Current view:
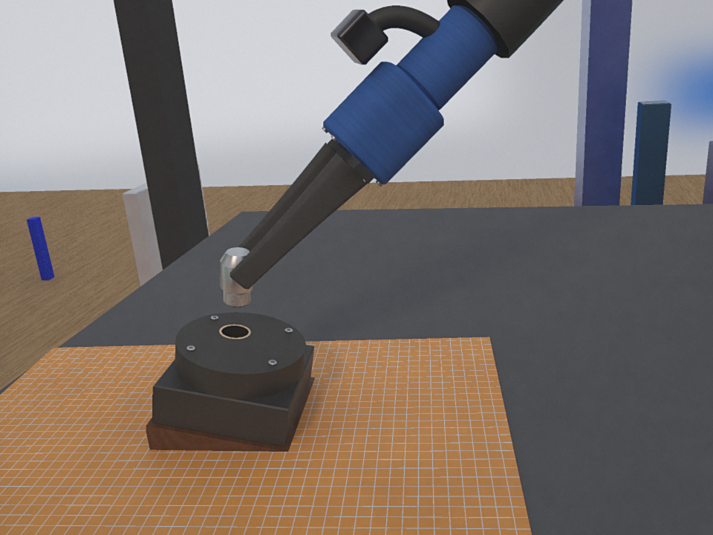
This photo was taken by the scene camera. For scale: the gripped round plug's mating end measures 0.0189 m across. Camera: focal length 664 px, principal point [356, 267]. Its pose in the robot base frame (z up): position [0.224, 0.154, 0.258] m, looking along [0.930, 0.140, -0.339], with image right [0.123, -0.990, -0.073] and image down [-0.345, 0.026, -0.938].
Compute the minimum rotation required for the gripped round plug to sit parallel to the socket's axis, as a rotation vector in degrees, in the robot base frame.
[2, 3, 1]
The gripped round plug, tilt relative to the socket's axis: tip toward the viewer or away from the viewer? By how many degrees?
2.3° away
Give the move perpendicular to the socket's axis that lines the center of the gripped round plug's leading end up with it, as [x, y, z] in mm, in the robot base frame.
[5.1, 1.7, 0.3]
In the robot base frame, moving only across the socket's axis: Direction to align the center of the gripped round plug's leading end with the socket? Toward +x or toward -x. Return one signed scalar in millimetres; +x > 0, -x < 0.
5.1
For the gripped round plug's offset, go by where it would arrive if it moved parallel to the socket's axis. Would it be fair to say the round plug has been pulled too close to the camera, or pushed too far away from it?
pulled
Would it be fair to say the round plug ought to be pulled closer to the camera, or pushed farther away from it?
pushed
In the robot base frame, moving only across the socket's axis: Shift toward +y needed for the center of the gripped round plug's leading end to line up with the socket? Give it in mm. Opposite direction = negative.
1.7
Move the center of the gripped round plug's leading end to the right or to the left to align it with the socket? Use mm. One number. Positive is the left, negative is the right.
0.3
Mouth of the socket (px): [235, 331]
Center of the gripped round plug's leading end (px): [237, 303]
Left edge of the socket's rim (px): [221, 330]
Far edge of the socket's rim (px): [235, 325]
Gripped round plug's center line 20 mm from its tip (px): [237, 277]
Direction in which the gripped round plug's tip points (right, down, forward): [-0.08, 0.91, 0.40]
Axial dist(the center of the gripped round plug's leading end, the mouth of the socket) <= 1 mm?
No
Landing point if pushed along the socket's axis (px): [235, 335]
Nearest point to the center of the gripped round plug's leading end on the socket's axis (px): [237, 300]
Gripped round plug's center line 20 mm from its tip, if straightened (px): [239, 277]
